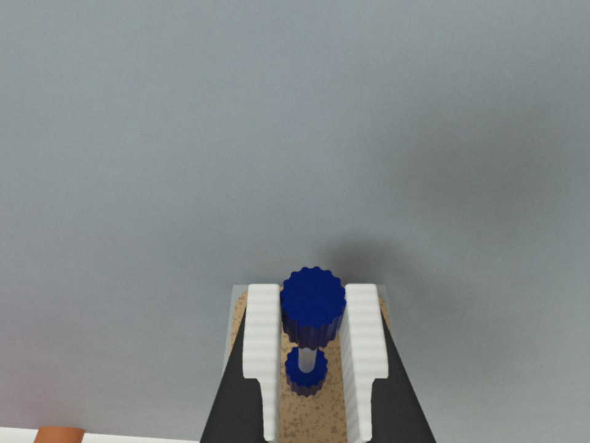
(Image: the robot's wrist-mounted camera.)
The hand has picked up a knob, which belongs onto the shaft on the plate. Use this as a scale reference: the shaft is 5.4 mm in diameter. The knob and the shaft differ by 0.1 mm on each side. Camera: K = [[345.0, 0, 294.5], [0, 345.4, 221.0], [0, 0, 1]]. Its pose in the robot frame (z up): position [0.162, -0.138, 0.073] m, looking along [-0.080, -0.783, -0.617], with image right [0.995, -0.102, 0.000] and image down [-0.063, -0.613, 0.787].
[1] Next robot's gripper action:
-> It's lined up and straight, so guide it straight on.
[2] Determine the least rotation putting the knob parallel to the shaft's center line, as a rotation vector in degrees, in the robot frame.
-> [0, 0, 0]
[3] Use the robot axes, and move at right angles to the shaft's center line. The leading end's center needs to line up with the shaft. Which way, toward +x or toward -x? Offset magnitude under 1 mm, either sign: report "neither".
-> neither
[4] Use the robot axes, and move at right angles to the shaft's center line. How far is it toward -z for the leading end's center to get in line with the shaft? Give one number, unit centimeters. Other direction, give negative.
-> 0.01
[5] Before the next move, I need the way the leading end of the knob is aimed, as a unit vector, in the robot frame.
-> [-0.11, -0.99, 0.00]
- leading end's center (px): x=310, y=321
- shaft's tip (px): x=308, y=343
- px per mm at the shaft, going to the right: 3.5
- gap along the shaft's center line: 1.66 cm
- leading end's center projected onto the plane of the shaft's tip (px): x=308, y=343
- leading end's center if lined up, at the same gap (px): x=310, y=320
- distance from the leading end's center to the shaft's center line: 0.01 cm
